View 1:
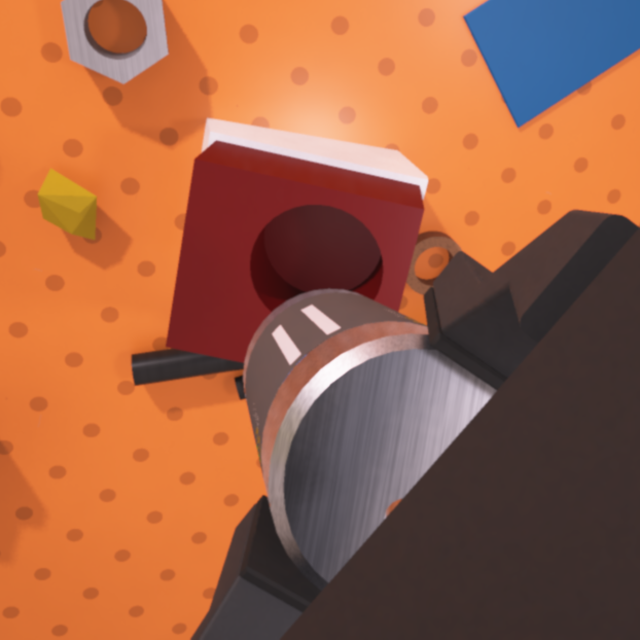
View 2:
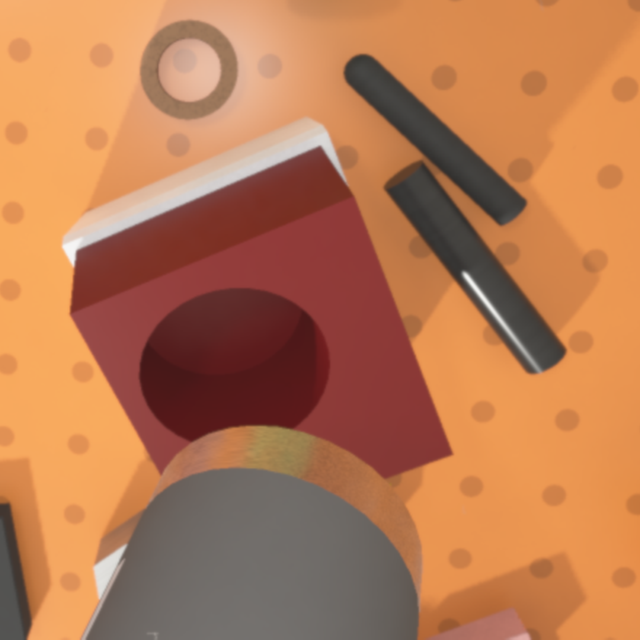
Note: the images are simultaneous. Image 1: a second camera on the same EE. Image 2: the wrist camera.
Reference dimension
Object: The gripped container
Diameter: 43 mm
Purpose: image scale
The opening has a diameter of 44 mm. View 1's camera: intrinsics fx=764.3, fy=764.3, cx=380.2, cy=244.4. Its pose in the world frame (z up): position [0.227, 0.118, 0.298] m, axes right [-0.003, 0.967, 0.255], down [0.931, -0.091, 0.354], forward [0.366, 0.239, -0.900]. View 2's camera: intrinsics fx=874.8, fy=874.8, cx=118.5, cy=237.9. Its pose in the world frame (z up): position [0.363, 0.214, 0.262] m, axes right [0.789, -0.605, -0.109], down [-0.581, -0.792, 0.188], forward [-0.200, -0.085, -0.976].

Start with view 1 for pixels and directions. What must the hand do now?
Swing the gripped container's back end 9.5° left and 18.4° to the far side, pivoting on its leading end. Shift the gripped container 8.8 mm left and 4.3 mm to the near side. Then guide it straight in.
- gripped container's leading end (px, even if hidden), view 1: (327, 371)
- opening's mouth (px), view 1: (316, 269)
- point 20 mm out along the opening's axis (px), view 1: (311, 291)
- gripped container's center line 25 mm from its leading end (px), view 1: (345, 393)
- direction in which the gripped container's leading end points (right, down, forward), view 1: [-0.22, -0.03, 0.97]
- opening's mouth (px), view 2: (234, 372)
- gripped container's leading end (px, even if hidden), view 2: (283, 531)
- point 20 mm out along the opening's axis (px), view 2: (246, 425)
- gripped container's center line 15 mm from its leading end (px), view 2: (264, 599)
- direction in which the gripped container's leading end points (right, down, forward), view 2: [0.35, -0.39, 0.85]
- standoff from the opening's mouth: 61.1 mm
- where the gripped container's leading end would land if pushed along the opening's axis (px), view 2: (236, 335)
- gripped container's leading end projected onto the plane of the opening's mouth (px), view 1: (340, 285)
